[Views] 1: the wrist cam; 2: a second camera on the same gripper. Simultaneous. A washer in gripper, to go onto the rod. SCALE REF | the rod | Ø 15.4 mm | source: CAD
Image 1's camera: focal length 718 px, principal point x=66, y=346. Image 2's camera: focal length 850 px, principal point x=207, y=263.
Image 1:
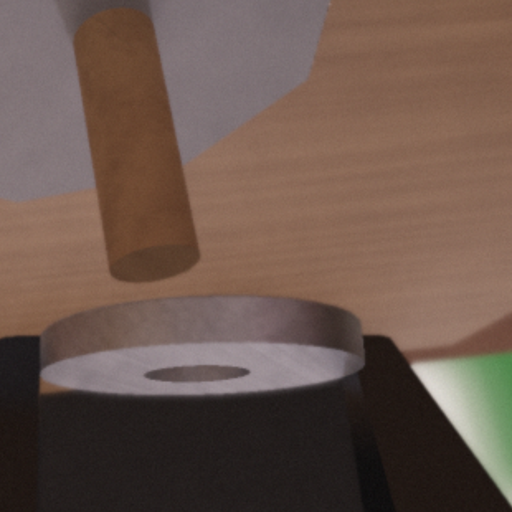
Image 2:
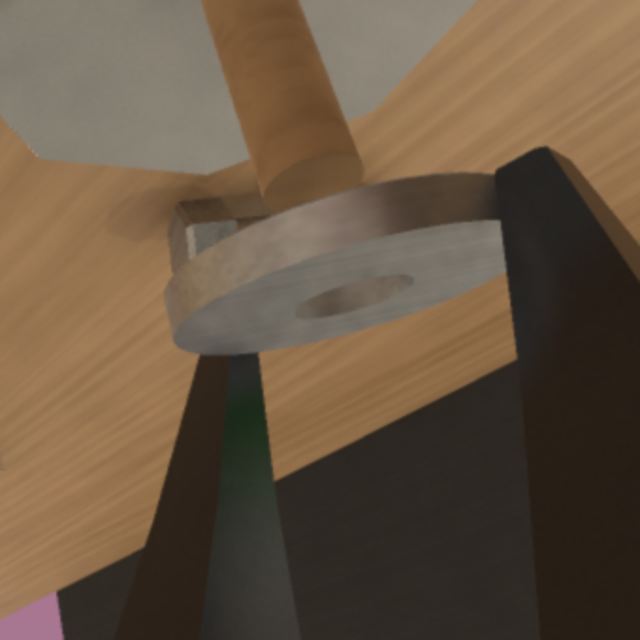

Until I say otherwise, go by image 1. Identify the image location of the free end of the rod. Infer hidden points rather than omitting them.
x=154, y=264
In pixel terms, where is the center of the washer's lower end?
x=194, y=335
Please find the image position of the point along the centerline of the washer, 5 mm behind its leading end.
x=196, y=367
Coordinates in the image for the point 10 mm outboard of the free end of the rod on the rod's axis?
x=164, y=320
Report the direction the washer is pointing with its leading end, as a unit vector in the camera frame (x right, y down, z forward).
[0.00, -0.98, 0.20]
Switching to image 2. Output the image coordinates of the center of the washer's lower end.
x=339, y=254
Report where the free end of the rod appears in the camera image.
x=313, y=185
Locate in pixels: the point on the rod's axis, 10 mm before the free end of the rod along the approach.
x=334, y=243
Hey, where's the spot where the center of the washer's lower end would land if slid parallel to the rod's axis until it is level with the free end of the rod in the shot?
x=308, y=167
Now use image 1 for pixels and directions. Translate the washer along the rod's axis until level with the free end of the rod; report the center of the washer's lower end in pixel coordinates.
x=178, y=251
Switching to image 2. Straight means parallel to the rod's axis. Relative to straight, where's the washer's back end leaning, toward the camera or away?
It's leaning away from the camera.
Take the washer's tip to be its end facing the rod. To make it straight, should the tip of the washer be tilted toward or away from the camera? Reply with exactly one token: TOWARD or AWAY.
AWAY
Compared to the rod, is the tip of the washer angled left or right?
Right.
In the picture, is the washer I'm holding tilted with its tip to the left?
No
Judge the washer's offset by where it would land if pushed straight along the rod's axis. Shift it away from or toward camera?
Away
